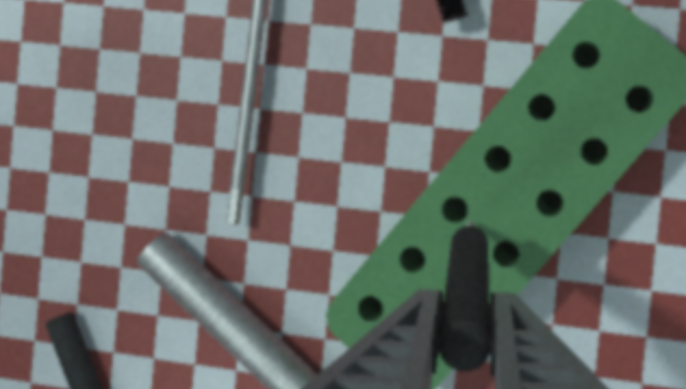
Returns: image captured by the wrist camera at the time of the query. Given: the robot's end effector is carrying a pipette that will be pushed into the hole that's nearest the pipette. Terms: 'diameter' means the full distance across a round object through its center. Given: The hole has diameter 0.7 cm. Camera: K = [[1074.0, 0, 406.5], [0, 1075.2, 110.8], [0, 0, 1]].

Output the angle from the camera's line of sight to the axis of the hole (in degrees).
9.5
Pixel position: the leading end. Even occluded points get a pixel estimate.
(470, 222)
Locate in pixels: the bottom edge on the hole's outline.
(454, 223)
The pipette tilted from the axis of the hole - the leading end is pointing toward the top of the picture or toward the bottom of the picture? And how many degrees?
5.2 degrees up
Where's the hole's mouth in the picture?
(454, 209)
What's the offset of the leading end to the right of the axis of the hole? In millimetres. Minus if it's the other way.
5
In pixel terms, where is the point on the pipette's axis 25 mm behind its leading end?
(469, 244)
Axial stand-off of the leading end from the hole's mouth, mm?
Hard to tell when looking along the axis: about 0 to 16 mm. A side view would help.
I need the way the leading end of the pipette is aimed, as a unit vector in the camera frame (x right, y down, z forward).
[0.07, -0.10, 0.99]
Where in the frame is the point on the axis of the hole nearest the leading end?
(453, 210)
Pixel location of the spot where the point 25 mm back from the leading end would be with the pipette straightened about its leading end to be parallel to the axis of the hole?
(458, 234)
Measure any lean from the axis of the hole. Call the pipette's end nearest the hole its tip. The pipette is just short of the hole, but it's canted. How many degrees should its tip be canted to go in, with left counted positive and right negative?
-6.1°
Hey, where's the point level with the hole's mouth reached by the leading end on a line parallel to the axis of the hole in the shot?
(472, 220)
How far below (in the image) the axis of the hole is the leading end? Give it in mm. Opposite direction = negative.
3
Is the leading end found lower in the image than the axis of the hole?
yes
